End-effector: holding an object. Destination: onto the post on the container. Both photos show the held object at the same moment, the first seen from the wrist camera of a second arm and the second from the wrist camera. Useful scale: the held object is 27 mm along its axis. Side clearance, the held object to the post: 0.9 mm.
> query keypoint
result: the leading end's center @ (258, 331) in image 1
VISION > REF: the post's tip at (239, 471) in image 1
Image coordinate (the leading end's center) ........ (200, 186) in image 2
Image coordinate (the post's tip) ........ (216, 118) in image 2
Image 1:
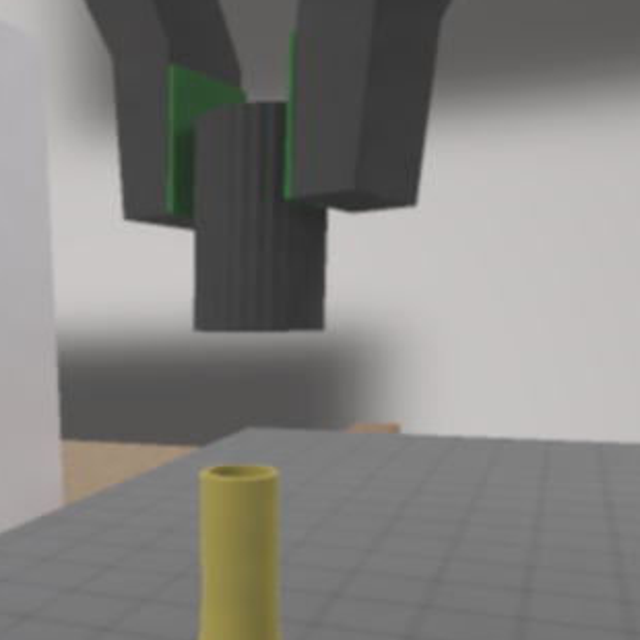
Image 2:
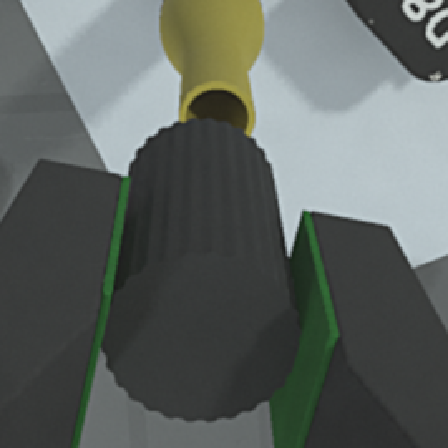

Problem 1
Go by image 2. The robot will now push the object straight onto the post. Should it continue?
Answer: Not yet. Tilt the object's back end 3° toward the camera, pivoting on its leading end. Move the object 0.0023 m right and 0.0009 m toward the camera. Then push it straight on.
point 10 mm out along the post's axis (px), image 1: (239, 398)
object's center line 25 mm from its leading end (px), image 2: (200, 326)
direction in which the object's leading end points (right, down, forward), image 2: [0.00, -0.28, 0.96]
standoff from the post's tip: 0.0189 m
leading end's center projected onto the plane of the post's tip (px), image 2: (200, 125)
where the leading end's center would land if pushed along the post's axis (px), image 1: (257, 471)
